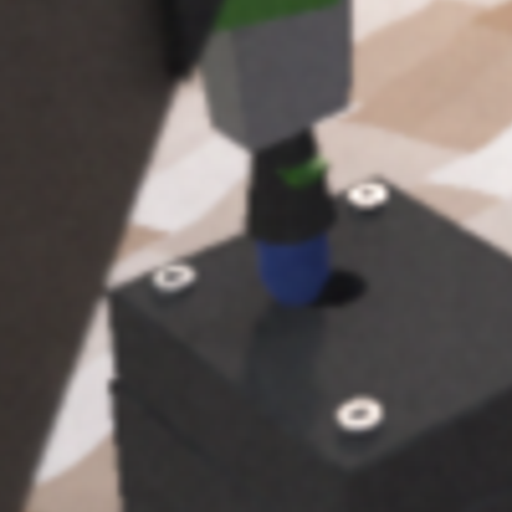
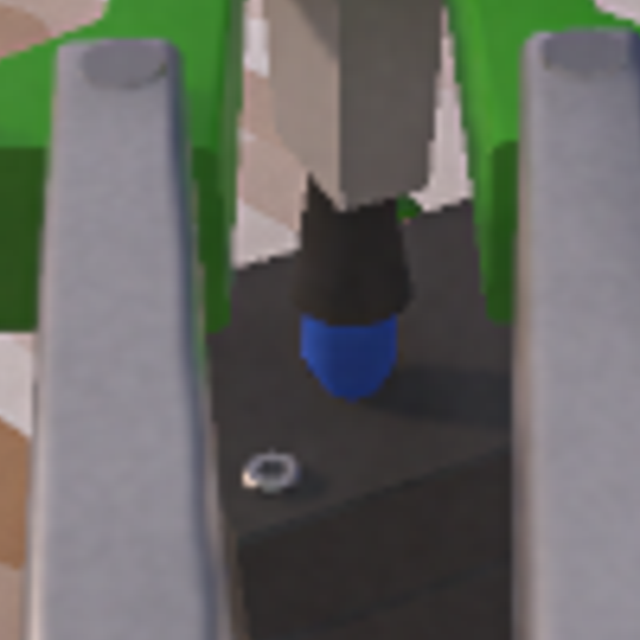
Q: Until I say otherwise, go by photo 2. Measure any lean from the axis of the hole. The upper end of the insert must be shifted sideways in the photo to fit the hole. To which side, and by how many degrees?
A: Left, 3°
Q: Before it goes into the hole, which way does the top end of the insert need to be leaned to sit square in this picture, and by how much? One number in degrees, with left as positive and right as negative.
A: 3°
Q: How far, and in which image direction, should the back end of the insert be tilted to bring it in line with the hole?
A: 3° to the left
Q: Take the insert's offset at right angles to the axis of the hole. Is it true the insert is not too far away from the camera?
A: Yes
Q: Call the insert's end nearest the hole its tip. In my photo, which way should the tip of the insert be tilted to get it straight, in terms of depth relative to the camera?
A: Toward the camera
